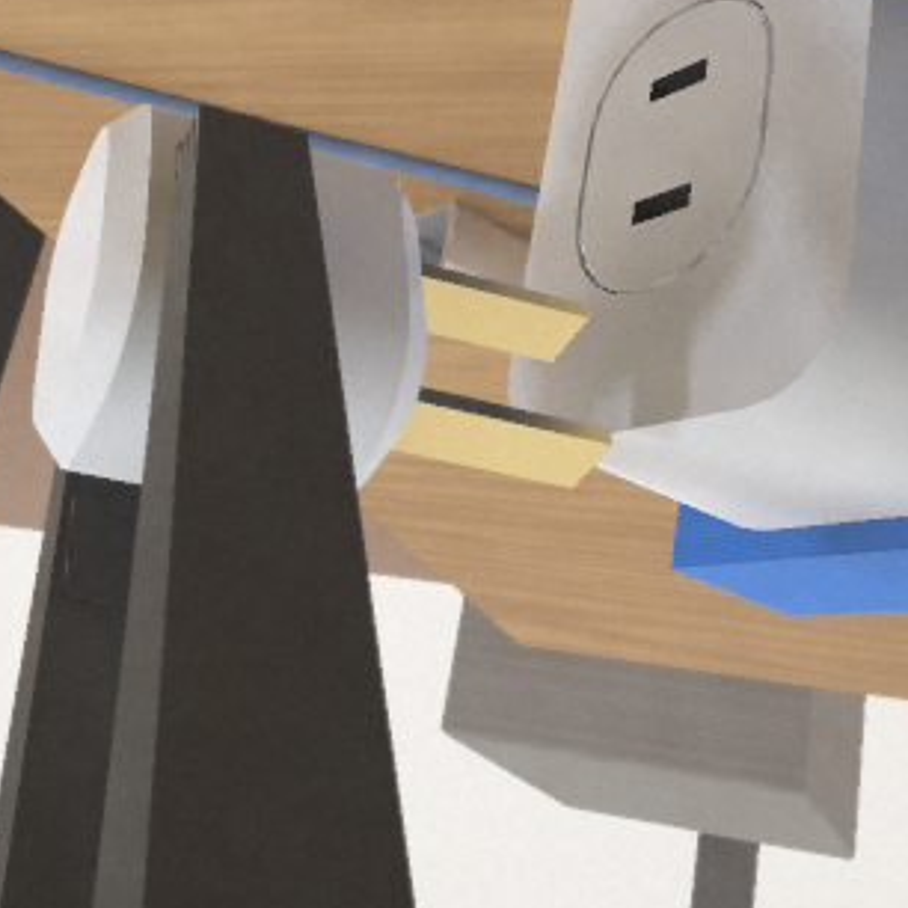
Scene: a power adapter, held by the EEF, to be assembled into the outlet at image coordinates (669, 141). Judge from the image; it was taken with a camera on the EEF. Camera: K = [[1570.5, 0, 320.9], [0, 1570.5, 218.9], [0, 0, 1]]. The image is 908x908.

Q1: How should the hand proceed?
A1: Tilt the power adapter's back end 10° toward the top of the picture and 7° toward the viewer, pivoting on its tip. Twist it 23° clockwise, as seen from its back end. Shift the power adapter 22.7 mm toward the top of the picture and 13.4 mm away from the viewer. Then guide it straight in.
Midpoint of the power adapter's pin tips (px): [583, 395]
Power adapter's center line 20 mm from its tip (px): [357, 342]
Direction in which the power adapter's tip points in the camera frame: [0.93, 0.24, 0.29]
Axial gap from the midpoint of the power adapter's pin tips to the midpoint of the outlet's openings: 5.6 mm
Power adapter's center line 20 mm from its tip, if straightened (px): [385, 307]
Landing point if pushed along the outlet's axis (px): [634, 417]
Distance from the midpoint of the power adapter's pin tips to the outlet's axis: 26.3 mm
